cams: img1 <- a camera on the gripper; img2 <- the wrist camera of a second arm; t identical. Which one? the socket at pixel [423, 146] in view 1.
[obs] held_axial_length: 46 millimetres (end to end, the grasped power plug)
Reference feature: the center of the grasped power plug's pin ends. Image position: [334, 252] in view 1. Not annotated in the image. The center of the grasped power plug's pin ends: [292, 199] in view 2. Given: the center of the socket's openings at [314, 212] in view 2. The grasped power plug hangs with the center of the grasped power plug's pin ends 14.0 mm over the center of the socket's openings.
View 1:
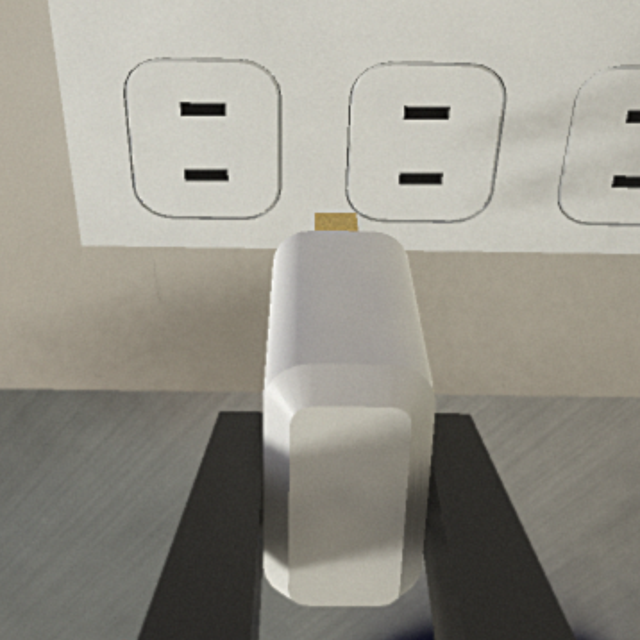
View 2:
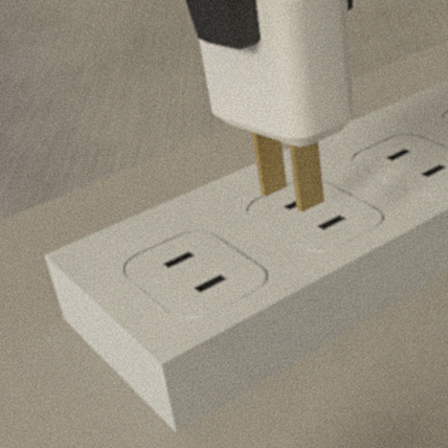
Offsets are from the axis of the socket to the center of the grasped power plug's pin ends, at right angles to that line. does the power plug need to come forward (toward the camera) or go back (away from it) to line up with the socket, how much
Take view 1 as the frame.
forward, 8.0 mm
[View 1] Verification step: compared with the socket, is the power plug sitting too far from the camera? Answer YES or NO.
YES
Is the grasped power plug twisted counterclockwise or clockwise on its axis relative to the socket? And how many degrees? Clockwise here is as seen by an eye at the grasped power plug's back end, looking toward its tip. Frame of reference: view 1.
0 deg
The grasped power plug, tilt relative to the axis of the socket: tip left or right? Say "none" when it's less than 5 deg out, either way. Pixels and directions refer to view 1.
none
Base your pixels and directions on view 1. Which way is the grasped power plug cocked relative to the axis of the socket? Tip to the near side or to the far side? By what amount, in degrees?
far side, 7 deg
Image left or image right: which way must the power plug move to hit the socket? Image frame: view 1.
Image right
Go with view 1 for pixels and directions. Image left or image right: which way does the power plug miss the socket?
Image left
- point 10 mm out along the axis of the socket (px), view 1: [431, 182]
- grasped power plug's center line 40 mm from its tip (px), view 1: [344, 466]
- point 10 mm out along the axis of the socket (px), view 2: [312, 176]
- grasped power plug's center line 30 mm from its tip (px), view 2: [273, 58]
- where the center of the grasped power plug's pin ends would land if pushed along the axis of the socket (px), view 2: [295, 252]
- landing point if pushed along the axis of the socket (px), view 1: [332, 196]
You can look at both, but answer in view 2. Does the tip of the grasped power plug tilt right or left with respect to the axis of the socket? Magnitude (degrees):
right, 4 deg
